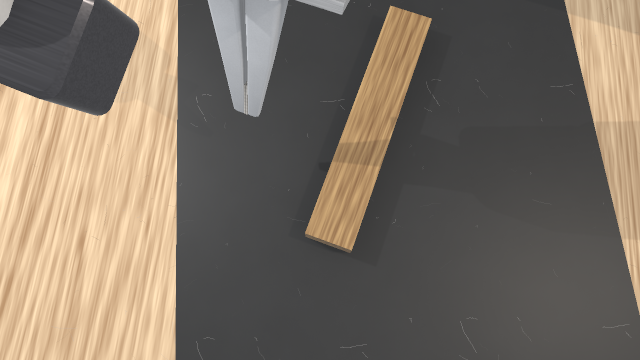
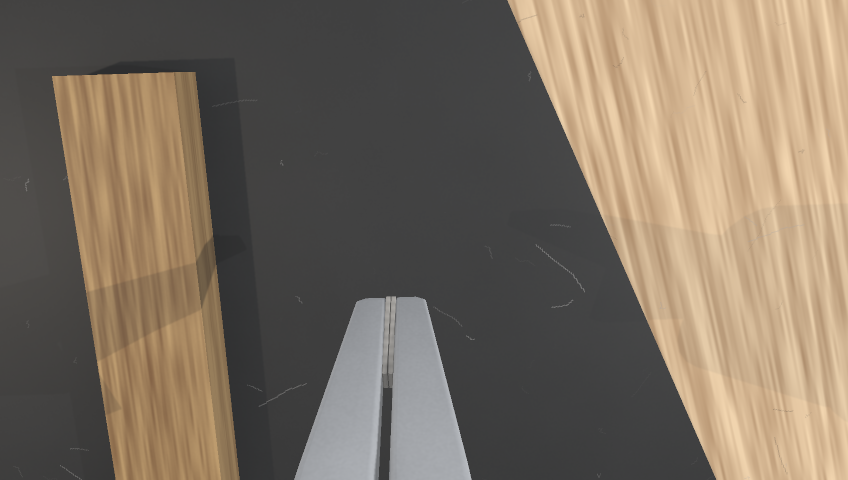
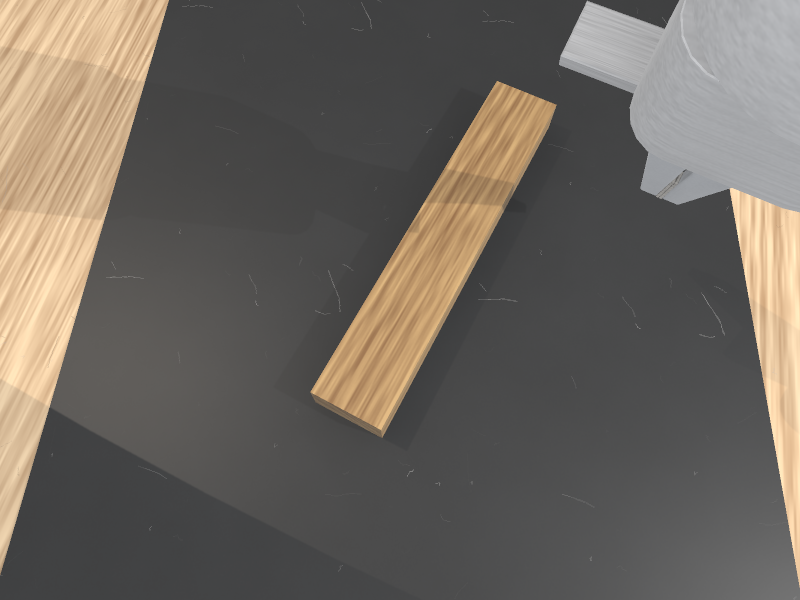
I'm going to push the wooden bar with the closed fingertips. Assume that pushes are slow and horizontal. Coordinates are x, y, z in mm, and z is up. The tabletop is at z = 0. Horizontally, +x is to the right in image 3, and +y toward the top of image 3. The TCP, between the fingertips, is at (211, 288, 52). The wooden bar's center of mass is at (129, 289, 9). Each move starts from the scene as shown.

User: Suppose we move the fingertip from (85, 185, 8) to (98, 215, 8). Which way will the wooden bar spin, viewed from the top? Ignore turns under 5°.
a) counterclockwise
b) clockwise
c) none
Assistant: c

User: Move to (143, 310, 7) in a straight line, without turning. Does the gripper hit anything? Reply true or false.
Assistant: true

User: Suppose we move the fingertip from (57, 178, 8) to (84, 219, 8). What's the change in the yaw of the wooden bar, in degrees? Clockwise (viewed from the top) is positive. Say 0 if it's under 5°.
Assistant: 0

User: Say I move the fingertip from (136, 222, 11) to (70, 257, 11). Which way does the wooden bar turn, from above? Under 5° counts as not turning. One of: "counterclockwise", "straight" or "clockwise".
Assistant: clockwise

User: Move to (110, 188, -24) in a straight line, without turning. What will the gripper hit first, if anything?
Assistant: The table

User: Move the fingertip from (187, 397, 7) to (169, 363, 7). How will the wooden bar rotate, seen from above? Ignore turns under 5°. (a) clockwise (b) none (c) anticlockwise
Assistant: b

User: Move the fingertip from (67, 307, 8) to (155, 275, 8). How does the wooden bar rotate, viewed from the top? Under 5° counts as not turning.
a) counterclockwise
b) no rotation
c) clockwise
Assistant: a

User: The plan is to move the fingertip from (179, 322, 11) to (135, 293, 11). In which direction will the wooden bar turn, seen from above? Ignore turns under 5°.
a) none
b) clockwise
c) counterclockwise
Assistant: c

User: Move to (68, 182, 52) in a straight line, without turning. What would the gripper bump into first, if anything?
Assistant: Nothing

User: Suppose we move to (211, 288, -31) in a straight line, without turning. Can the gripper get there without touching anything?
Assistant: No.

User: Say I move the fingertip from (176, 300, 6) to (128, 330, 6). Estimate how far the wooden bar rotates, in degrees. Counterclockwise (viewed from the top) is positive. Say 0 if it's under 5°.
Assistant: 26

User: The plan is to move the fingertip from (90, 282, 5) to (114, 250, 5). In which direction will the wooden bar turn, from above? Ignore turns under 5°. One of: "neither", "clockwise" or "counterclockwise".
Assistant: counterclockwise

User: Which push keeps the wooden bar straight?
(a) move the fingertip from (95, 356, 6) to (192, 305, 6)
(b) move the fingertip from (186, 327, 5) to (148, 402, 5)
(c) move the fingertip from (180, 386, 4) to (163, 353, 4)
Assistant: (c)
